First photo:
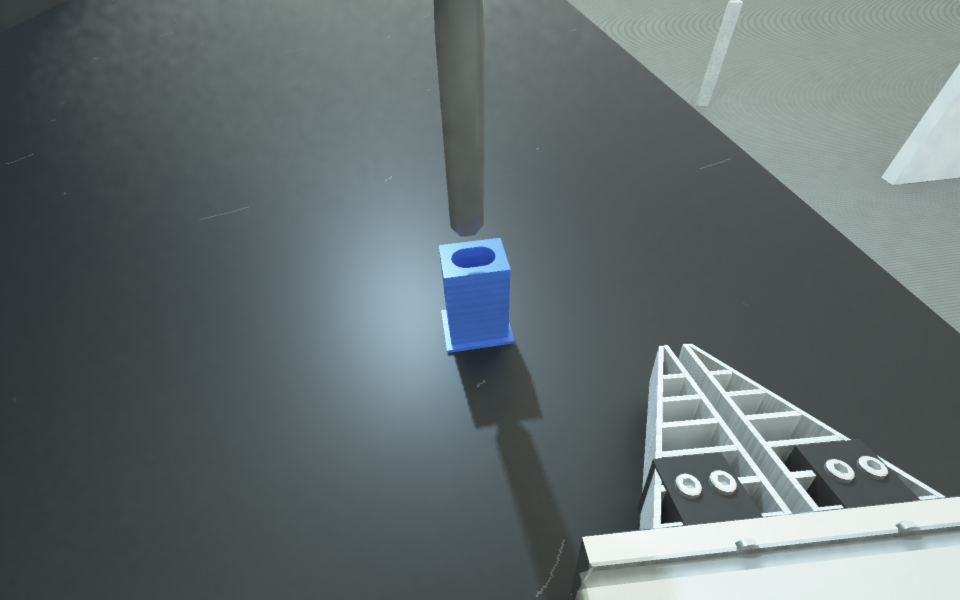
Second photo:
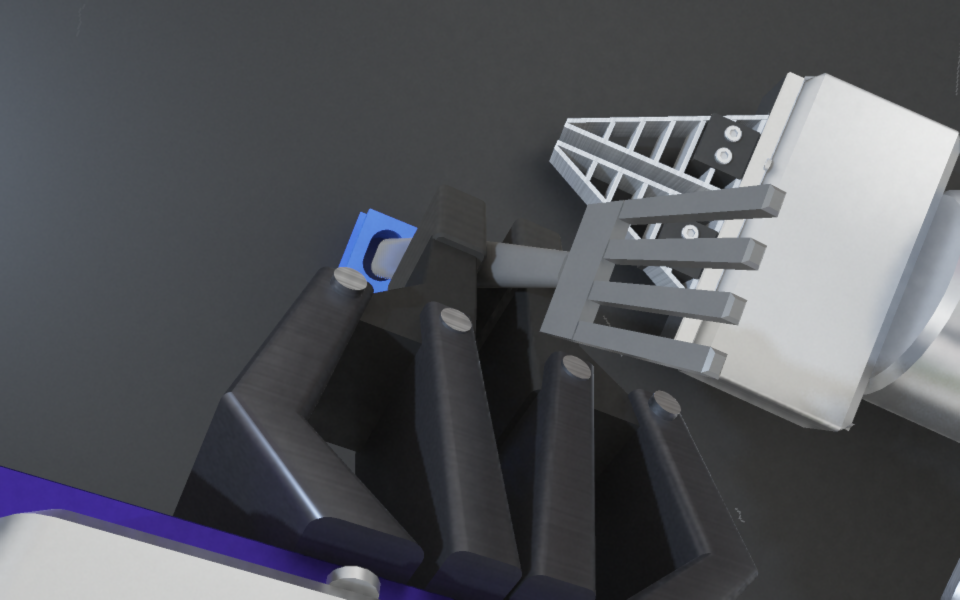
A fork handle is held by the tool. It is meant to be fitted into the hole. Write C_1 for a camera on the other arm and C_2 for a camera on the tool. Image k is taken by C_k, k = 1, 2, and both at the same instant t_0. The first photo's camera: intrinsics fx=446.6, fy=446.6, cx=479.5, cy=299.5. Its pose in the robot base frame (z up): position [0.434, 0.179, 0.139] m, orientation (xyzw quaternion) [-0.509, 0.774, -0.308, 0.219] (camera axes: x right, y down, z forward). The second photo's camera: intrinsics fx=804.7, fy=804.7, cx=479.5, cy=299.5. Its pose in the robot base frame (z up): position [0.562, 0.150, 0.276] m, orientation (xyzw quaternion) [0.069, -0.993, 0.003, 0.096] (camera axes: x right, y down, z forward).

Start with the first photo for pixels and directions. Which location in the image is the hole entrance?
[473, 257]
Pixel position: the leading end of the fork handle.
[467, 232]
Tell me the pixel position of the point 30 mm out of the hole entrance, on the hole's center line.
[469, 180]
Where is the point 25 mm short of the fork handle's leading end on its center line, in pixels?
[465, 170]
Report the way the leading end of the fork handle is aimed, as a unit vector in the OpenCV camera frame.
[0.00, 0.59, 0.81]
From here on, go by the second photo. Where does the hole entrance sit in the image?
[383, 255]
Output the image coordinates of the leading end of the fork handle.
[382, 258]
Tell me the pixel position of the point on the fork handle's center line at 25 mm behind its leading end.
[402, 259]
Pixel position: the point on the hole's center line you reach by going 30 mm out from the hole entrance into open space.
[392, 250]
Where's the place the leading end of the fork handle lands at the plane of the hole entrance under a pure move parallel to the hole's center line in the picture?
[380, 259]
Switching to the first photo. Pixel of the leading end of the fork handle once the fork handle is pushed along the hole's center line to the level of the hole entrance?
[468, 256]
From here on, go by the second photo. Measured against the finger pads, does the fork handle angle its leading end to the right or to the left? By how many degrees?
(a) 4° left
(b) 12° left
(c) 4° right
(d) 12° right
a
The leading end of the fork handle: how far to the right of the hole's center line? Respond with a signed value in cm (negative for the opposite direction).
-0.1
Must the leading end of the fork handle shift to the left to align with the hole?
no
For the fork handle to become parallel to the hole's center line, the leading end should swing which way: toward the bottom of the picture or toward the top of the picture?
down
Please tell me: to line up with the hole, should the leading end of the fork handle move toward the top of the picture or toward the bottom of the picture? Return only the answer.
up
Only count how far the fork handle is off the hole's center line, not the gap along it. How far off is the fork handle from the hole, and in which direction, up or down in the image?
1 mm down
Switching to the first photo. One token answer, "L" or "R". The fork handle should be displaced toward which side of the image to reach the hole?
R
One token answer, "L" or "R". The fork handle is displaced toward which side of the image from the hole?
L
